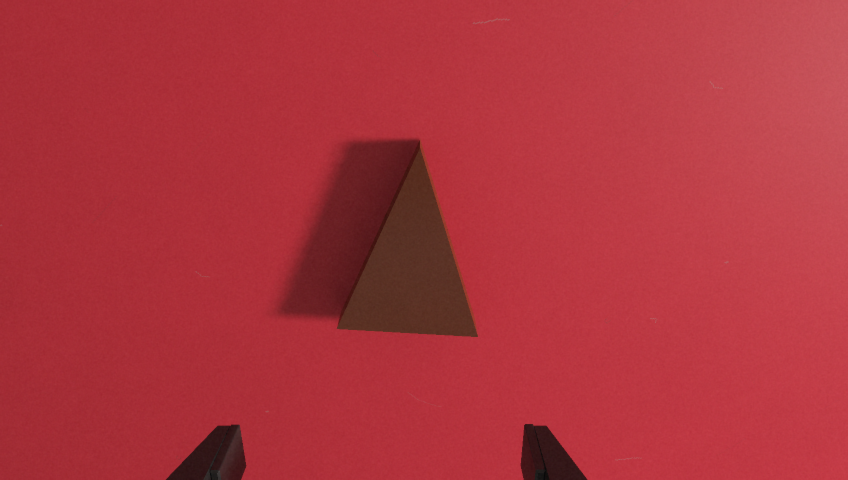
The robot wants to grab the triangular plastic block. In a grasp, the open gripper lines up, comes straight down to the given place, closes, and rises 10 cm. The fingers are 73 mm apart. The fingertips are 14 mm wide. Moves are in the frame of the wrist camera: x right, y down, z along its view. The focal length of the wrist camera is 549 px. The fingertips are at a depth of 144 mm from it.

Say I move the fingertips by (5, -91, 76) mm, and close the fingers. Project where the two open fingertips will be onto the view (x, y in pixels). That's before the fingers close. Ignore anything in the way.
(318, 145) and (500, 146)

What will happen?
It's held firmly, and lifts cleanly.

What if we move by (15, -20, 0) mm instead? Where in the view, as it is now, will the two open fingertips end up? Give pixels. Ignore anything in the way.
(302, 367) and (580, 367)
